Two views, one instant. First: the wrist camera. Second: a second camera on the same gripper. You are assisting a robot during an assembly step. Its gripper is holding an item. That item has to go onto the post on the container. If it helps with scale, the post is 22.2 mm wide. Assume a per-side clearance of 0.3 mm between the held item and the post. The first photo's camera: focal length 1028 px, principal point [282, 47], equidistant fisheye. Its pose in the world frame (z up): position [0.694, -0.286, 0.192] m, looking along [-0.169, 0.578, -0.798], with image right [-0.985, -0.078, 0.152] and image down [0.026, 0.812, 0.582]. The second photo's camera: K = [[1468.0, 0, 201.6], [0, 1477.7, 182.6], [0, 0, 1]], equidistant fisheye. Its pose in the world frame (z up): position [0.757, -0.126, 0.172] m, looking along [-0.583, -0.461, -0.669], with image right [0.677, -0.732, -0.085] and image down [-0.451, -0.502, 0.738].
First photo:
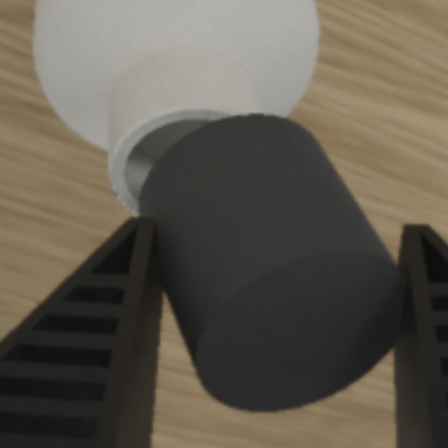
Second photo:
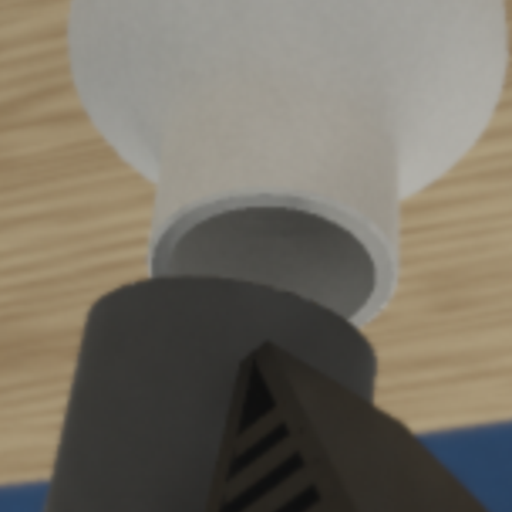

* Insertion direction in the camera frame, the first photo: [-0.15, -0.58, 0.80]
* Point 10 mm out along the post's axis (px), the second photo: [265, 369]
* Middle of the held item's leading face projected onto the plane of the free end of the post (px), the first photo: [229, 168]
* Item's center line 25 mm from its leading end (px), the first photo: [303, 330]
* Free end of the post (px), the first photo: [192, 171]
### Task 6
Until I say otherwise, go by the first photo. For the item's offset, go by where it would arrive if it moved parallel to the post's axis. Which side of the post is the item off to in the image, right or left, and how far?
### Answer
Right, 5 mm
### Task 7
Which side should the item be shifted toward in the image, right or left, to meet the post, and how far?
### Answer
Left, 5 mm
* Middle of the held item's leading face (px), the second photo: [231, 345]
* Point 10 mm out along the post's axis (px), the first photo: [199, 224]
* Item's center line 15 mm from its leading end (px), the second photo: [203, 507]
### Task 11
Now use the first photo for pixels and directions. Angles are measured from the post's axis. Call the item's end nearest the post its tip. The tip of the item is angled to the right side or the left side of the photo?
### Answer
It is angled to the left side.
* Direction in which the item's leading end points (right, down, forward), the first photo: [-0.34, -0.51, 0.79]
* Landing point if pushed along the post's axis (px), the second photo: [235, 300]
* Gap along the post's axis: 5 mm
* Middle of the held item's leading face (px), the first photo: [233, 194]
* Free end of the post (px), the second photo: [272, 275]
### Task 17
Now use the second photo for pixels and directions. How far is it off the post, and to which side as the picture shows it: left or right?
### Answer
3 mm to the left
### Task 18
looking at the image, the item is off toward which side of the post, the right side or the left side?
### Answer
the left side
